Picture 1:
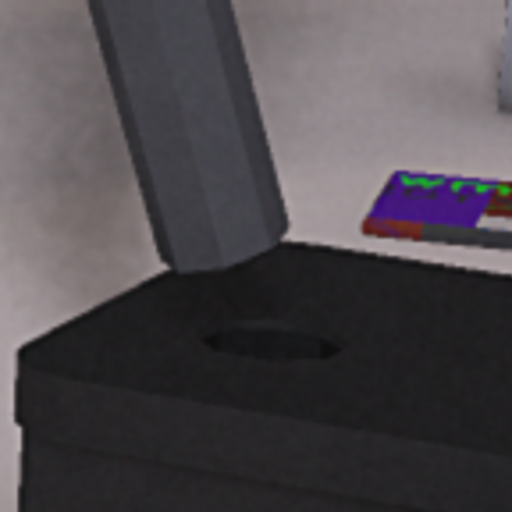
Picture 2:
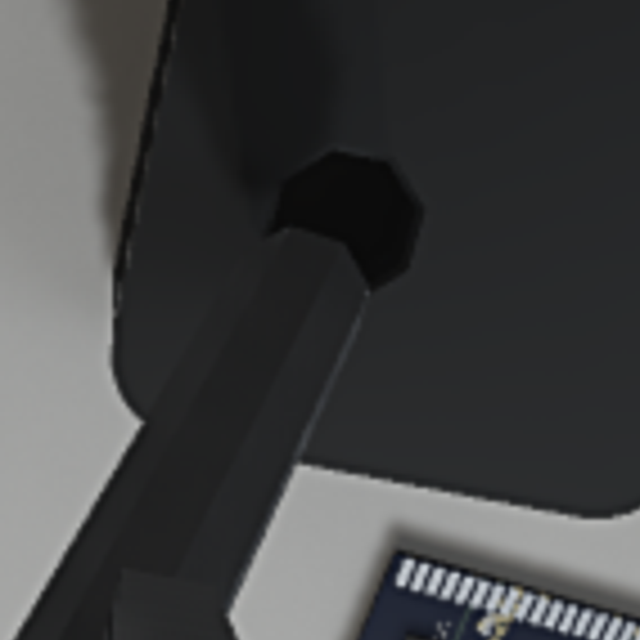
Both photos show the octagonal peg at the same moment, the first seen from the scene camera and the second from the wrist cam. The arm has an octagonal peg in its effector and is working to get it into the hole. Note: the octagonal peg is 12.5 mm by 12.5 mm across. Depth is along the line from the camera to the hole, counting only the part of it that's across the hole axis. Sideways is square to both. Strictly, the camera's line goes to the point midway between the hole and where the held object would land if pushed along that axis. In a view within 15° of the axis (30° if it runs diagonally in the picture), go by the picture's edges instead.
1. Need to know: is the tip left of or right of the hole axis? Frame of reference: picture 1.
left
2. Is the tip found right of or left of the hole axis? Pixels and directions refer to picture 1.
left
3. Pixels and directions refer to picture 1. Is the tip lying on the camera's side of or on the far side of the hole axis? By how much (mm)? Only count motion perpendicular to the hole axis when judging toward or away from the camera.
camera's side, 3 mm
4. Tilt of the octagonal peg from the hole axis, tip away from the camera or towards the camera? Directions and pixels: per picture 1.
away
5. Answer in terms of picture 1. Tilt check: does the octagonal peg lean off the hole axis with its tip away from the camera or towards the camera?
away
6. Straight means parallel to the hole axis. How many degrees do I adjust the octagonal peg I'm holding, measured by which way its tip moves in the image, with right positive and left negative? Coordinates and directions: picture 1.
-19°
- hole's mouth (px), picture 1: [271, 339]
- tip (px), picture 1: [226, 248]
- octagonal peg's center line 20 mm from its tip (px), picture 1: [174, 59]
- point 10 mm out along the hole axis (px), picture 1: [279, 242]
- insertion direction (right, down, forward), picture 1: [-0.05, 0.90, 0.43]
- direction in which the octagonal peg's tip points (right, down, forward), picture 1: [0.28, 0.82, 0.49]
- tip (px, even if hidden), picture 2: [302, 290]
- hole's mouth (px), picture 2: [343, 225]
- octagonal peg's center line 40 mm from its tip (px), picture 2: [188, 507]
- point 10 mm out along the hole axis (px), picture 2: [353, 252]
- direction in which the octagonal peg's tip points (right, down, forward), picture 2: [0.30, -0.60, 0.74]
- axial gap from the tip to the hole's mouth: 10 mm
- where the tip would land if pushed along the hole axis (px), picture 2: [294, 262]
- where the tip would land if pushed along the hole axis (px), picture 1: [219, 343]
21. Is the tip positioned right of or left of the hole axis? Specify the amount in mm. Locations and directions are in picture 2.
left, 6 mm
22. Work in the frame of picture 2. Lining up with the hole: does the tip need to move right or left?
right
